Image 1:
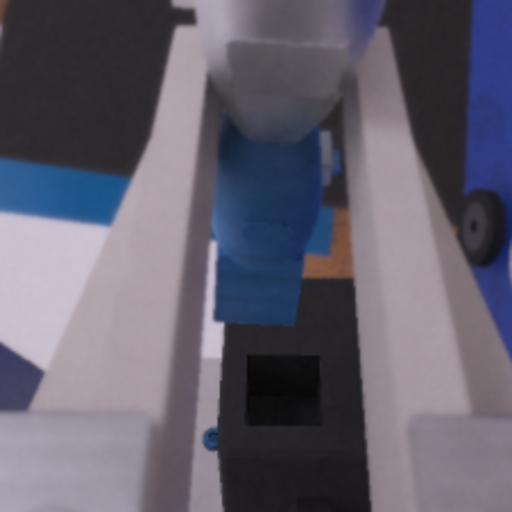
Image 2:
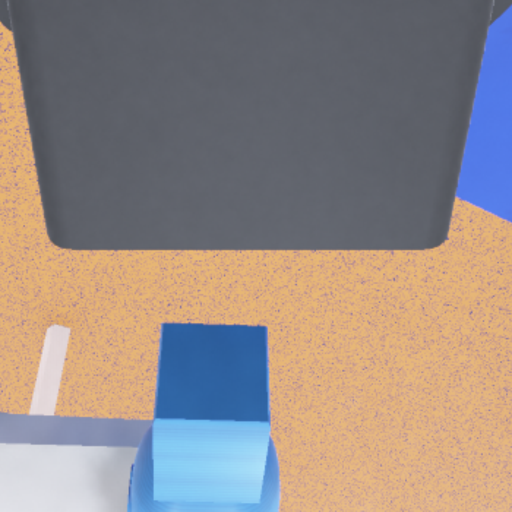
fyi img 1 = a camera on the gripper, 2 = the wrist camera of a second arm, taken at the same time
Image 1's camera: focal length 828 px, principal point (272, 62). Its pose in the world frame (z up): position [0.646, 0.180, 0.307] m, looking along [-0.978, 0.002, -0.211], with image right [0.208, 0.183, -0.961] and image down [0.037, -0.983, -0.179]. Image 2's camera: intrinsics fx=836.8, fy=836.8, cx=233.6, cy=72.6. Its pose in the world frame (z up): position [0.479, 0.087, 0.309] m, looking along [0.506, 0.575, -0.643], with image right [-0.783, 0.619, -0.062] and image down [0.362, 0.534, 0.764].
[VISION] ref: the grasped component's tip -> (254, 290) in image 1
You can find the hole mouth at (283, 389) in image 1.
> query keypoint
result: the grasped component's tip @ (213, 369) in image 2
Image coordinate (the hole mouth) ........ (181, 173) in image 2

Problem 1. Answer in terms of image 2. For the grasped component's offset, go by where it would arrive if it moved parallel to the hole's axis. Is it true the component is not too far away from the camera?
Yes

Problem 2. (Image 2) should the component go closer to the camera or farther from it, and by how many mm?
farther from the camera, 4.4 mm

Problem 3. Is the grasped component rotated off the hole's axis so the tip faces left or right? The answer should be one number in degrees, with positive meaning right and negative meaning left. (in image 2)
+2.7

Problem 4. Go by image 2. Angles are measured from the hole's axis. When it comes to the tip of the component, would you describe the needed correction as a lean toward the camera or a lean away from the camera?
Away
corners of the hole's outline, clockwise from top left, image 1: (247, 354), (320, 355), (323, 425), (244, 425)
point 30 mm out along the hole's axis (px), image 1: (284, 268)
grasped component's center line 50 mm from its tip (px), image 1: (283, 12)
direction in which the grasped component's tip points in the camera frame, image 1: [-0.07, 0.74, 0.67]
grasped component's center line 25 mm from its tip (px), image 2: (205, 490)
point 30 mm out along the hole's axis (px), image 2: (191, 386)
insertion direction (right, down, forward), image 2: [0.00, -0.83, -0.56]
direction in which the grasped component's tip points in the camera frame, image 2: [0.05, -0.78, -0.62]
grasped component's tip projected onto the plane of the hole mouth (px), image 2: (209, 207)
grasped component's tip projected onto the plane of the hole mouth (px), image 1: (257, 373)
